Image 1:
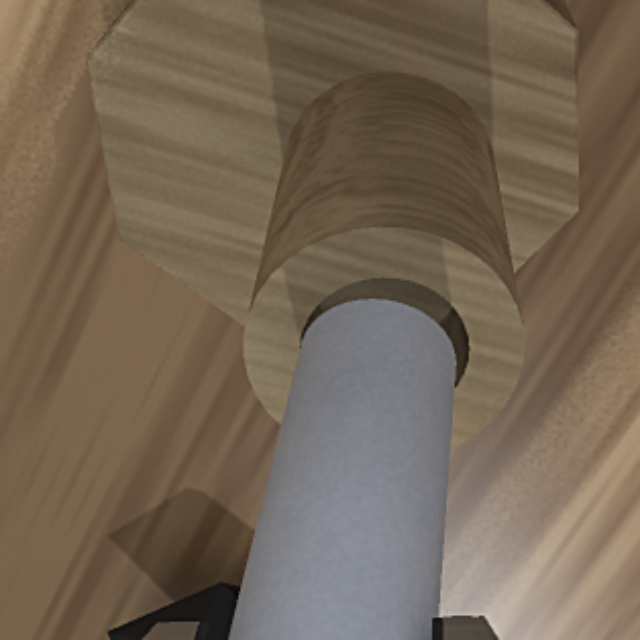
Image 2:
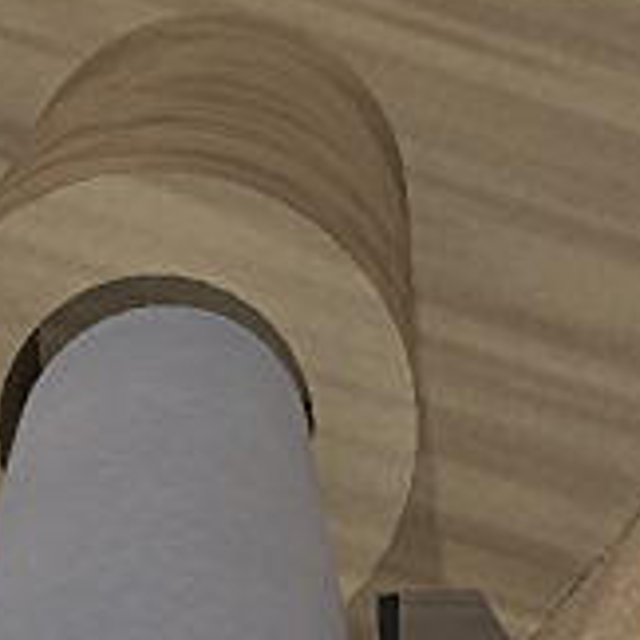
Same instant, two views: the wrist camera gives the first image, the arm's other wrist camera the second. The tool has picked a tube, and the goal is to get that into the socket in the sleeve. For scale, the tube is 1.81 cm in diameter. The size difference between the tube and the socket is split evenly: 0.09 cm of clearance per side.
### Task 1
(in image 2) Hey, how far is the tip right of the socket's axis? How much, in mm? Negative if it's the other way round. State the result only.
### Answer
0.9

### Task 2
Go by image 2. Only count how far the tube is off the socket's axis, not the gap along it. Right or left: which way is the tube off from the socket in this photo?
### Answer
It's off to the right.

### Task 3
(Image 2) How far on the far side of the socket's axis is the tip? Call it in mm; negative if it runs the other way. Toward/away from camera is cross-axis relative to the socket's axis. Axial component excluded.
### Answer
0.2

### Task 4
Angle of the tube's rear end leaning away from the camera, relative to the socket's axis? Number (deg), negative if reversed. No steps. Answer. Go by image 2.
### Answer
-7.6

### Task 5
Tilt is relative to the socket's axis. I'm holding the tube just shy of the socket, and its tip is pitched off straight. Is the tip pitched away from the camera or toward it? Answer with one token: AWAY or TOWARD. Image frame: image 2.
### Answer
AWAY

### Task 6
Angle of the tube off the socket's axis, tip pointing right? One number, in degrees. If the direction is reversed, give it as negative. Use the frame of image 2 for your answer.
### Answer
-3.0

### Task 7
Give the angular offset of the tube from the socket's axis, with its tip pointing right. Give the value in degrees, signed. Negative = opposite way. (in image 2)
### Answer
-3.0

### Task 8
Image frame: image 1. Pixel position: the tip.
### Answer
(377, 361)

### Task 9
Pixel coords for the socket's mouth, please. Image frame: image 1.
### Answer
(385, 351)

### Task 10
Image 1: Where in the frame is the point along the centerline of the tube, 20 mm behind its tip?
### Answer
(357, 492)

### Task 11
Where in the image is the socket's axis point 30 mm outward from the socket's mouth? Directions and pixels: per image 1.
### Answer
(380, 529)

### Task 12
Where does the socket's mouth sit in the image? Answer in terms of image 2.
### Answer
(155, 429)

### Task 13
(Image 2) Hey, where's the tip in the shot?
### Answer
(163, 453)

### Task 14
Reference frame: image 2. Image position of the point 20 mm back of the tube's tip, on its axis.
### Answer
(159, 557)

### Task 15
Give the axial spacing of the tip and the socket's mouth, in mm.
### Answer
2.8

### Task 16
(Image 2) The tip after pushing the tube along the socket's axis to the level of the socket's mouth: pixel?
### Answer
(167, 436)

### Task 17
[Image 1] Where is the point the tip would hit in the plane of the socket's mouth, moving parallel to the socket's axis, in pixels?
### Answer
(378, 347)

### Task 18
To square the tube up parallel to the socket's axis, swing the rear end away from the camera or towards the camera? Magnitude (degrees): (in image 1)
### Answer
6.7° towards

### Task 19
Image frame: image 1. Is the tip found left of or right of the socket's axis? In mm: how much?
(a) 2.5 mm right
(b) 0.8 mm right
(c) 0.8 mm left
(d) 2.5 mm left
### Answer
c
